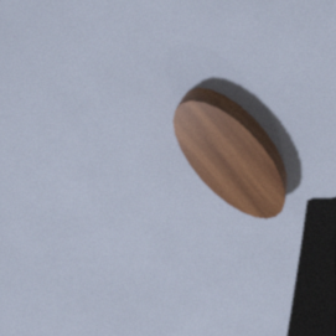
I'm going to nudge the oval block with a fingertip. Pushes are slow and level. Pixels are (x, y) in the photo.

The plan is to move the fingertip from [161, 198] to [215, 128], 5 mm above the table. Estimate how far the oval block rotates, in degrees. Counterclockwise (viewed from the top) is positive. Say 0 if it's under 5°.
-35
